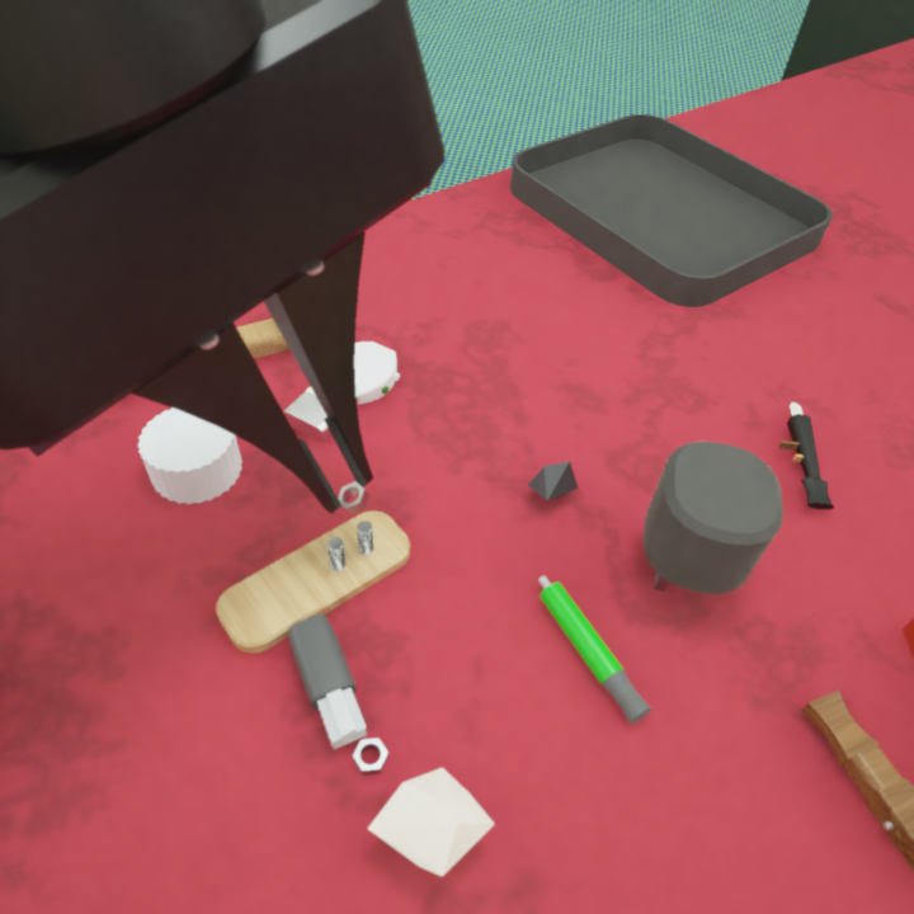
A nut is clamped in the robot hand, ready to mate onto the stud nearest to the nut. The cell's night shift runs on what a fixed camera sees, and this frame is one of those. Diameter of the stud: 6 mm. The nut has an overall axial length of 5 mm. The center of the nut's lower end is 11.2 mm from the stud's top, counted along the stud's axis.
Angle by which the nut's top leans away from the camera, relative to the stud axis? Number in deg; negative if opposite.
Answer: -5
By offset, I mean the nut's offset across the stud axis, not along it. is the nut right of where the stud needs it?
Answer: no
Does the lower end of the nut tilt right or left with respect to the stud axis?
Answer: right
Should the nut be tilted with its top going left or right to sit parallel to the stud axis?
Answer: right
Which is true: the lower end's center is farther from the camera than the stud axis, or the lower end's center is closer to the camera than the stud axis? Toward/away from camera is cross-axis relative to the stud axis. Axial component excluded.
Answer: farther
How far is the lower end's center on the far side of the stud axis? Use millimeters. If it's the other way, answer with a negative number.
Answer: +3.4
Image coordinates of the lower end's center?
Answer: (357, 501)
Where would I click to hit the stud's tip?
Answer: (364, 526)
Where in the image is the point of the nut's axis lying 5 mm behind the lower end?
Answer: (350, 495)
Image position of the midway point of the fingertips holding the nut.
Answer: (349, 494)
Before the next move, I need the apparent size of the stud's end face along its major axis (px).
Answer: 16
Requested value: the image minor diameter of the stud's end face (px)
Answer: 12
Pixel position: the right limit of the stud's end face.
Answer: (372, 525)
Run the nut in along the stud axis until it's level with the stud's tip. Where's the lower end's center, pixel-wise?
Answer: (358, 519)
